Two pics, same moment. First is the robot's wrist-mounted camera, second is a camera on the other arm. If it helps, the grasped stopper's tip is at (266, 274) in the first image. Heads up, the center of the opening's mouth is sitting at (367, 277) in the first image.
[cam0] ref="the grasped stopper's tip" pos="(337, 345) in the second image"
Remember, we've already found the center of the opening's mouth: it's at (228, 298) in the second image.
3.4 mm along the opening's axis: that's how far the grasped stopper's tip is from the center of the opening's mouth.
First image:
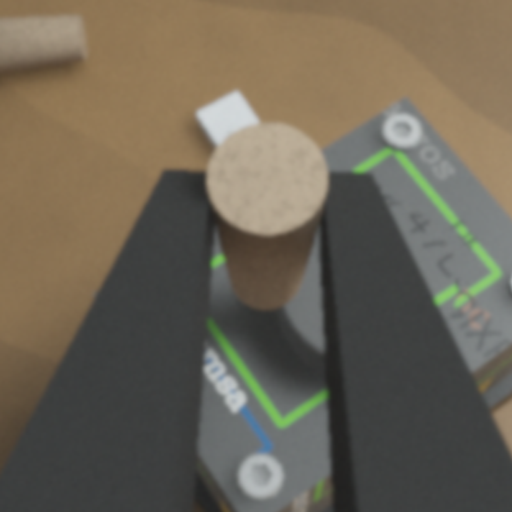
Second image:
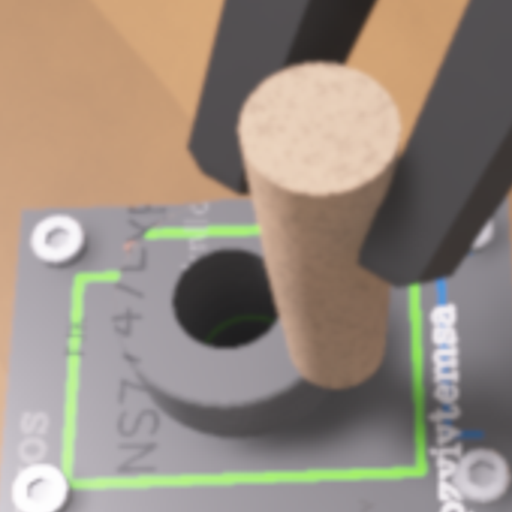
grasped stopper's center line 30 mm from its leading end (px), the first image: (267, 202)
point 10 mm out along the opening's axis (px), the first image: (373, 252)
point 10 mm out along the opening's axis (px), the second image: (214, 256)
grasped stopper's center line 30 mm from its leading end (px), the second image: (324, 185)
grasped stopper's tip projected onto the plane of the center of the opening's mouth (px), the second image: (339, 357)
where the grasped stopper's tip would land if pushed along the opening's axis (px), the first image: (266, 282)
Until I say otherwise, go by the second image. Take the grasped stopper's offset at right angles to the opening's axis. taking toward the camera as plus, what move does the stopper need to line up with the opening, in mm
-10.7 mm
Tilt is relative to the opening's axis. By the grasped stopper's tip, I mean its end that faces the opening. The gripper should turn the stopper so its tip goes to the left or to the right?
So the tip goes to the right.
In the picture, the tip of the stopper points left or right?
left
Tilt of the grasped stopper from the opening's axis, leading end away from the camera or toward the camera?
toward
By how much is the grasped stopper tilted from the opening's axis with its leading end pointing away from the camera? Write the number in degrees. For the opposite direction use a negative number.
-3
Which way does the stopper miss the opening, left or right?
right
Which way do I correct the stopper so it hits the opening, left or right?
left
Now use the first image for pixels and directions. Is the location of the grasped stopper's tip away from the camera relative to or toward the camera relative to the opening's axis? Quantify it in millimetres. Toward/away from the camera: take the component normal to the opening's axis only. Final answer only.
toward, 2.5 mm
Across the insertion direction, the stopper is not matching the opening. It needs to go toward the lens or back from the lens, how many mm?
Back from the lens, 2.5 mm.
